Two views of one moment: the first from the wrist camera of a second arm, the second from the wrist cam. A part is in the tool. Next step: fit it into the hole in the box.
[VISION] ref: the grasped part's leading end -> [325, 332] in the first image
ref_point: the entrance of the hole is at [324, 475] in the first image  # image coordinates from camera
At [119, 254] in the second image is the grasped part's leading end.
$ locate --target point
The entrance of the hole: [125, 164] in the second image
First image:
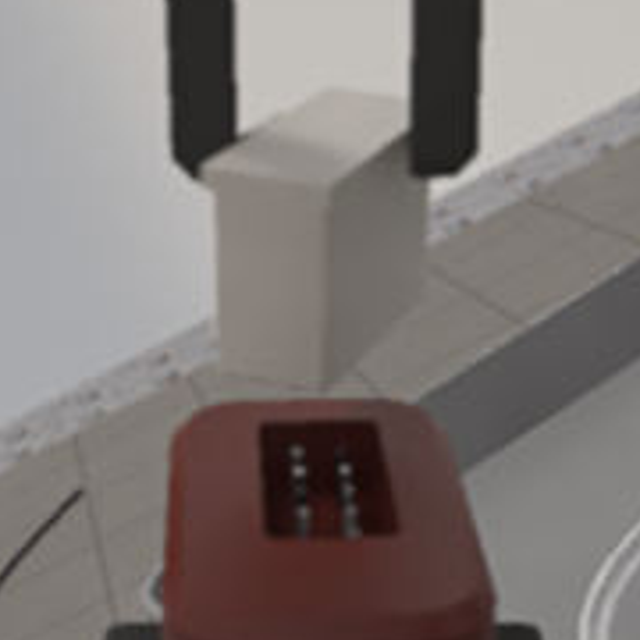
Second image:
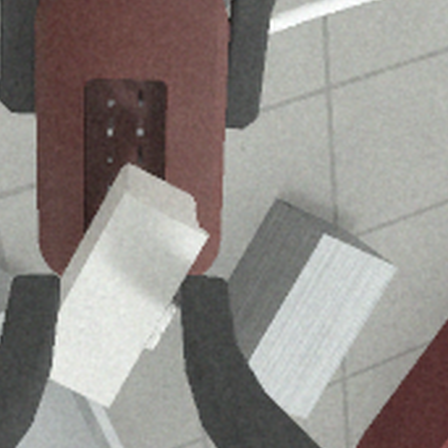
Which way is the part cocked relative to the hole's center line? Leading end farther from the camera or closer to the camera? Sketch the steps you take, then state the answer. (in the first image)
Leading end at [325, 332]
10 mm back along its center line: [327, 230]
If it were straight, that would be at [325, 227]
The difference has a component of 2.2 px closer to the camera
At about 3.31 px/mm, that's 2.2 / 3.31 = 0.7 mm
Its rear end leans asin(0.7 / 10) = 4° that way, so its leading end points farther from the camera
=> Farther

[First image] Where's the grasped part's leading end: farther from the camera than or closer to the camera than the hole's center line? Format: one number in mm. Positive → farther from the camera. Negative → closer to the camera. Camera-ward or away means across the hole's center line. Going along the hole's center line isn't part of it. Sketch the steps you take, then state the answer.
The first image: leading end at [325, 332], hole at [324, 475]
The second image: leading end at [119, 254], hole at [125, 164]
Let g be the gap along the axis, d the offset away from the first image's camera, and s the offset to the right in the first image
s ≈ 0.0 mm
In the first image it looks 13.0 mm out along the axis: 0.9 g + 0.43 d = 13.0
In the second image it looks 12.3 mm out along the axis: 0.31 g + 0.95 d - 0.04 s = 12.3
Solving: g = 9.8 mm, d = 9.8 mm
=> 9.8

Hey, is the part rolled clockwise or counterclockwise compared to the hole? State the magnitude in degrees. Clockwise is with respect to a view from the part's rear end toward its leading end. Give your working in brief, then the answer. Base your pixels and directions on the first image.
Across its leading end, its midline runs from [271, 322] to [380, 343]
Matched to the hole, that would run from [265, 333] to [384, 332]
So it's rolled about 27° clockwise
=> 27° clockwise

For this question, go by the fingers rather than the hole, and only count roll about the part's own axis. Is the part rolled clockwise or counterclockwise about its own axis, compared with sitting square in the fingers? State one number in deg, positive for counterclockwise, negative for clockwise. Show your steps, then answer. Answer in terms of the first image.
Across its leading end, its midline runs from [271, 322] to [380, 343]
Square in the fingers, that would run from [265, 333] to [384, 332]
So it's rolled about 27° clockwise
=> -27

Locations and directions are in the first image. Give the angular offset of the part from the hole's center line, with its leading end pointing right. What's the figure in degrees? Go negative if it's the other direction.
-1
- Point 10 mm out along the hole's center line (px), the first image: [325, 370]
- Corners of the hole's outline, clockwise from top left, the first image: [257, 421], [377, 419], [403, 536], [263, 540]
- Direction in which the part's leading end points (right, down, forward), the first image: [-0.02, 0.88, 0.47]
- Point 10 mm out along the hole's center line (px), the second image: [124, 187]
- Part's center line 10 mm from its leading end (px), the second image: [117, 278]
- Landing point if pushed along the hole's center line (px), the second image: [120, 228]
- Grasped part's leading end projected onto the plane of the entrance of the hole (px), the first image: [324, 431]
